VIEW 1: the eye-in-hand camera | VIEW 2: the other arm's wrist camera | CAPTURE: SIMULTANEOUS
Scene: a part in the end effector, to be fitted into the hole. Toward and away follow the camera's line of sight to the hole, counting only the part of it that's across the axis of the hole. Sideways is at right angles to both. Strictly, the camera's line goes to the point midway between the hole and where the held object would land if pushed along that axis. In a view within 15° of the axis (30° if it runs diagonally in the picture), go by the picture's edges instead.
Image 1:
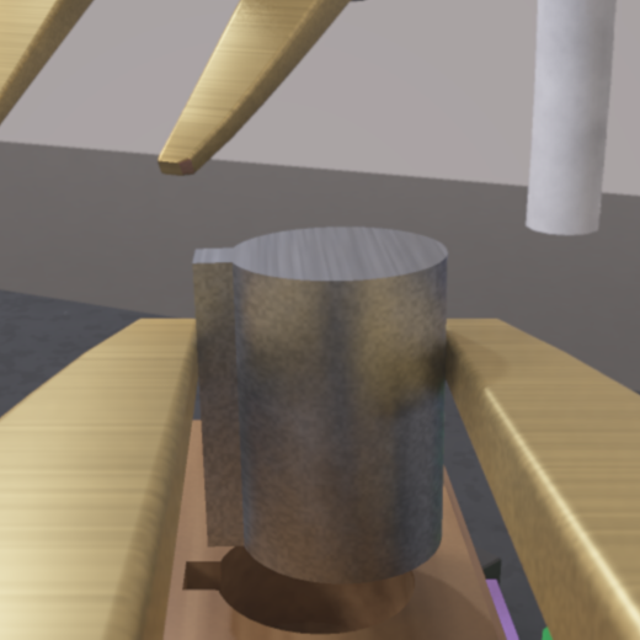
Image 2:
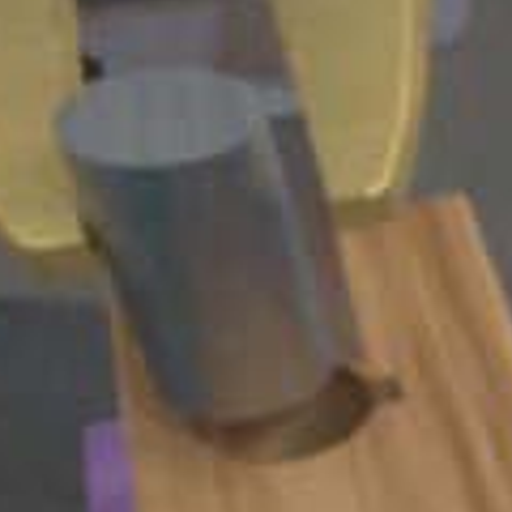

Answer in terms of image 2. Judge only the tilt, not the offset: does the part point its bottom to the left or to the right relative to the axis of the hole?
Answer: Left

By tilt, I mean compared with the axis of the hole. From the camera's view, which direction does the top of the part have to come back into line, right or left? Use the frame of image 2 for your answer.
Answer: Left
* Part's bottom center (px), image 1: [340, 529]
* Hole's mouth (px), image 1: [314, 575]
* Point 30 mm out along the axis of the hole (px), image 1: [318, 348]
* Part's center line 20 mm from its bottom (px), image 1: [338, 375]
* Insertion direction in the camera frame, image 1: [0.00, 0.95, 0.30]
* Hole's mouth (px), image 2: [283, 409]
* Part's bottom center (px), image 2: [244, 366]
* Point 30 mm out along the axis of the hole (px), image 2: [211, 209]
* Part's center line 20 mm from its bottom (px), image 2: [199, 230]
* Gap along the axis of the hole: 7.1 mm
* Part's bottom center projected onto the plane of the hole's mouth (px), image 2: [260, 409]
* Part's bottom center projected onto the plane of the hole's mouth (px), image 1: [339, 580]

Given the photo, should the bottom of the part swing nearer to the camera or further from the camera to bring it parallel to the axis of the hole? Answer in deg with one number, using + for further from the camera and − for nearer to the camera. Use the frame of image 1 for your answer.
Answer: 0

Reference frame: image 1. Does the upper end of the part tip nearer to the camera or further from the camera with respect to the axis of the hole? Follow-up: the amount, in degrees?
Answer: 0°
